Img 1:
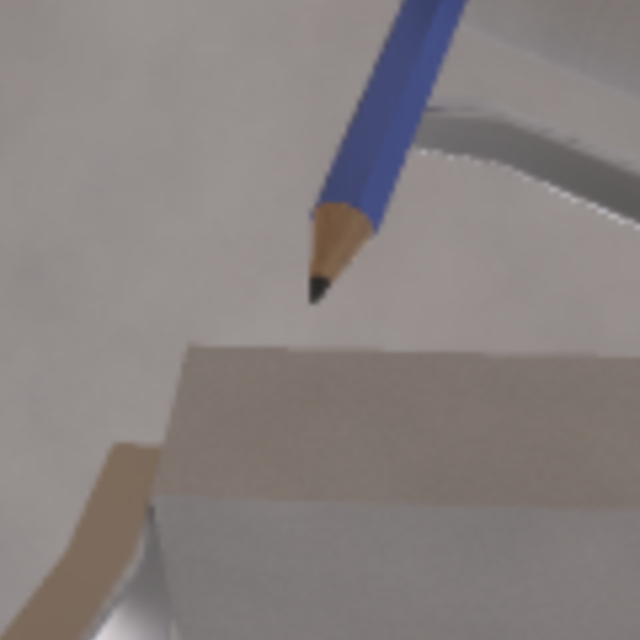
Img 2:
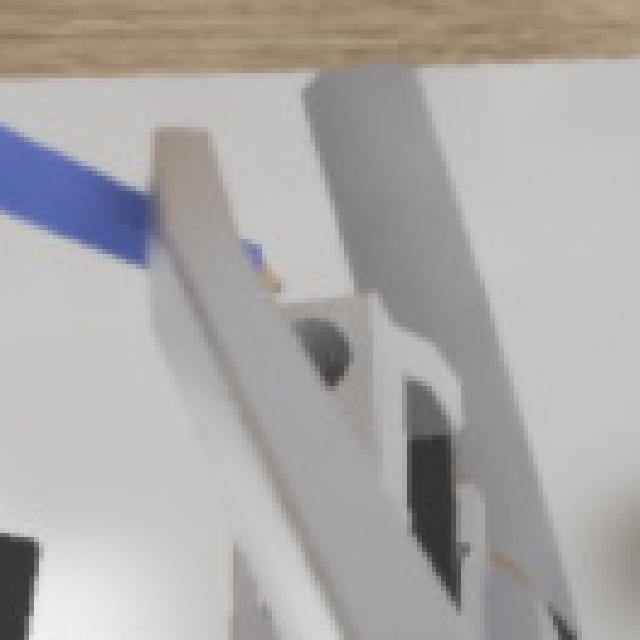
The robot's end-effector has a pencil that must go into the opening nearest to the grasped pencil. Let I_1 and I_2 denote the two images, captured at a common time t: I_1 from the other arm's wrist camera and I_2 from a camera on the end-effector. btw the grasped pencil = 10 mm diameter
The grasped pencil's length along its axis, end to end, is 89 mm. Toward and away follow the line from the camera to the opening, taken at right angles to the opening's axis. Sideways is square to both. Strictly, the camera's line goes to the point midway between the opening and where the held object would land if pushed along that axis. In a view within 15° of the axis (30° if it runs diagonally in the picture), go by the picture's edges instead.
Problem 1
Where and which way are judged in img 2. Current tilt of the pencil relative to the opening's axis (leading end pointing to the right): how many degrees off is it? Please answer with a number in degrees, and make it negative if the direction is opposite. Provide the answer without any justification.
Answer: 18
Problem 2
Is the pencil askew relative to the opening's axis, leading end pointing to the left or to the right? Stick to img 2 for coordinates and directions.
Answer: right
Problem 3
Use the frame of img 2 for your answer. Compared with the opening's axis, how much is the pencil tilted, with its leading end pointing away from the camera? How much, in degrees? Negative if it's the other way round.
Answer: 6
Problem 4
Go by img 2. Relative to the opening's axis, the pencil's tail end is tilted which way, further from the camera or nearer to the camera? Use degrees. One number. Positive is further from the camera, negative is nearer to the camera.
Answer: -6
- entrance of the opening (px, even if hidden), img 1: (292, 421)
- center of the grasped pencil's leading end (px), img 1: (312, 302)
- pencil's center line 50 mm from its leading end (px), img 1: (414, 49)
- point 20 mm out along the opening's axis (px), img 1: (309, 312)
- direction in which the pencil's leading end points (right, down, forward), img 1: [-0.24, 0.75, -0.62]
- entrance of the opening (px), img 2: (306, 358)
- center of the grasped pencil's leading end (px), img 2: (281, 288)
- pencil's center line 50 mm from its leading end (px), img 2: (82, 204)
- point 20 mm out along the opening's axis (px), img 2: (274, 306)
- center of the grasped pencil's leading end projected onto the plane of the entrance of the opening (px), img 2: (320, 355)
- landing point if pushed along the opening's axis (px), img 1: (291, 436)
